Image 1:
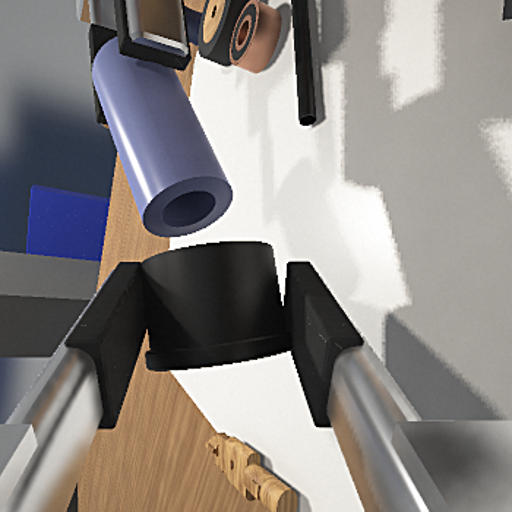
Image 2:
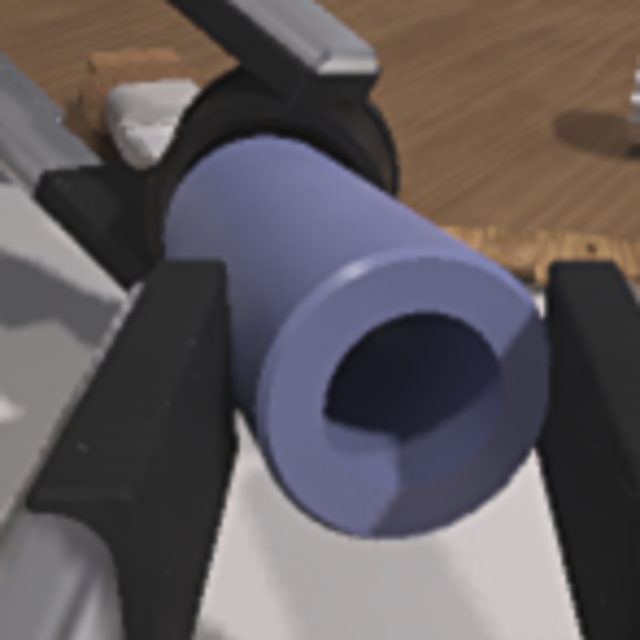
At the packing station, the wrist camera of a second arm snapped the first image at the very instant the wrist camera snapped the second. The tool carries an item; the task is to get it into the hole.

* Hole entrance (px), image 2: (269, 223)
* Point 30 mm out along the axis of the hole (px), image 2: (246, 293)
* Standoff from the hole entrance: 16.0 mm
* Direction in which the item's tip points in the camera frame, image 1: [0.36, 0.86, -0.35]
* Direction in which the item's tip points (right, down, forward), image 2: [-0.33, -0.30, 0.89]

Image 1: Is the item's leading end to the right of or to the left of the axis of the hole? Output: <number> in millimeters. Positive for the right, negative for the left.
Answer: -3.5

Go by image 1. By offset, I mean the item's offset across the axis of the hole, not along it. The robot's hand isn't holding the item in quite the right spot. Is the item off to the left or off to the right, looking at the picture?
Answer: It's off to the left.
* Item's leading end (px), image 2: (265, 237)

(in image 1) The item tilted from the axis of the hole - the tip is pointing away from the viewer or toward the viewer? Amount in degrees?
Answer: Toward, 14 degrees

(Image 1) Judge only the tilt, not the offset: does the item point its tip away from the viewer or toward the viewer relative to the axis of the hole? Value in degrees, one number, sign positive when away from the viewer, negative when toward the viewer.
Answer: -14
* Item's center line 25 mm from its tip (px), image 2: (307, 283)
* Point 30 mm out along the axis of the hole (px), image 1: (194, 167)
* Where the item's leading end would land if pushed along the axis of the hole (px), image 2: (276, 204)
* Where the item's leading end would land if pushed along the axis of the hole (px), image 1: (195, 259)

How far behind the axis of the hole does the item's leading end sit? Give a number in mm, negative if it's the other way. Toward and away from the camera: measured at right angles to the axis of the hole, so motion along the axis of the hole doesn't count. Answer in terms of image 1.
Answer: -0.3

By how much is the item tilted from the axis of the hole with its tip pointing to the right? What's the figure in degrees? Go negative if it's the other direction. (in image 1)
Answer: 13
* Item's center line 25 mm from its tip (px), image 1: (164, 151)
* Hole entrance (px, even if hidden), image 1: (207, 258)
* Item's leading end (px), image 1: (189, 210)

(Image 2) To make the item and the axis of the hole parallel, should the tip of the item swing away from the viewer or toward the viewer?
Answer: Toward

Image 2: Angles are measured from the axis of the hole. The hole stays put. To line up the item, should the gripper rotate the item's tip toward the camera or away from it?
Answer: Rotate the tip 11° toward the camera.
